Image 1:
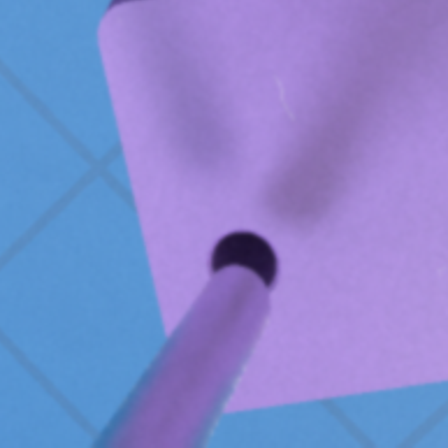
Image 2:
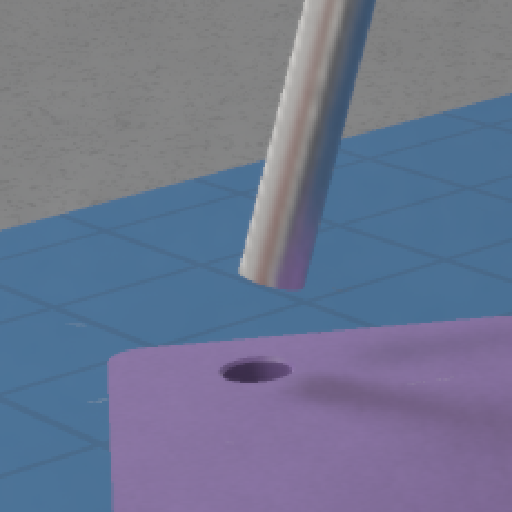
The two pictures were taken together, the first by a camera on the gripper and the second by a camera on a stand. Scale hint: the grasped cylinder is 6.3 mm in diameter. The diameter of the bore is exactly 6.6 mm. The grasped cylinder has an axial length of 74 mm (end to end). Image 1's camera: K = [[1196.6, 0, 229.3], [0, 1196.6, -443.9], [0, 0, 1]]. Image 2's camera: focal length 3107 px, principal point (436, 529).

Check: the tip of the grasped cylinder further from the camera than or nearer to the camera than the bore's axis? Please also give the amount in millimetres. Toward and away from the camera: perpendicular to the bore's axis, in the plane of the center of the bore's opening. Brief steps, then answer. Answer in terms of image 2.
Image 2: leading end at (271, 278), bore at (257, 369)
Image 1: leading end at (236, 305), bore at (243, 265)
Let g be the gap along the axis, d the offset away from image 2's camera, and s the offset to the right in image 2
s ≈ 2.1 mm
In image 2 it looks 8.3 mm out along the axis: 0.94 g + 0.33 d = 8.3
In image 1 it looks -0.1 mm across the axis (right is positive): -0.94 d - 0.33 s = -0.1
Solving: g = 9.1 mm, d = -0.6 mm
Final answer: nearer, 0.6 mm

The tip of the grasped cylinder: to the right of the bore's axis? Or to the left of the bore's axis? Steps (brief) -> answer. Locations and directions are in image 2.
Leading end at (271, 278), bore at (257, 369)
Gap along the axis ≈ 9.0 mm
Pushed straight in, it lands at (279, 369)
Its miss has a component of 21.8 px to the right
Scale that way ≈ 10.57 px/mm
Offset = 21.8 / 10.57 = 2.1 mm
Final answer: right

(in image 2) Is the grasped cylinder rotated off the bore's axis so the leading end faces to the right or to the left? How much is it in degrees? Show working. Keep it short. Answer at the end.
Leading end at (271, 278)
20 mm back along its center line: (322, 72)
If it were straight, that would be at (254, 69)
The difference has a component of 67.5 px to the right
At about 10.95 px/mm, that's 67.5 / 10.95 = 6.2 mm
Its tail end leans asin(6.2 / 20) = 18° that way, so its leading end points to the left
Final answer: left, 18 degrees

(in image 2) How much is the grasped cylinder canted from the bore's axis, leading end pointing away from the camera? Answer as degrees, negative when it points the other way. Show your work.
If it were straight, the grasped cylinder would be seen about 72° from end-on
It's seen about 76° from end-on
Its tail end leans 76 - 72 = 4° further from the camera, so its leading end points nearer to the camera
Final answer: -4
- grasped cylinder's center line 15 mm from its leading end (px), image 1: (198, 368)
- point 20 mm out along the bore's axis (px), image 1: (221, 419)
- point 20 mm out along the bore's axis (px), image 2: (240, 165)
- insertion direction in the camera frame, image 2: [0.06, 0.92, 0.39]
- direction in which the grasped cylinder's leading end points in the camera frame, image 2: [-0.25, 0.92, 0.31]
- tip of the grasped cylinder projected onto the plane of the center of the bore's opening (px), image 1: (245, 244)
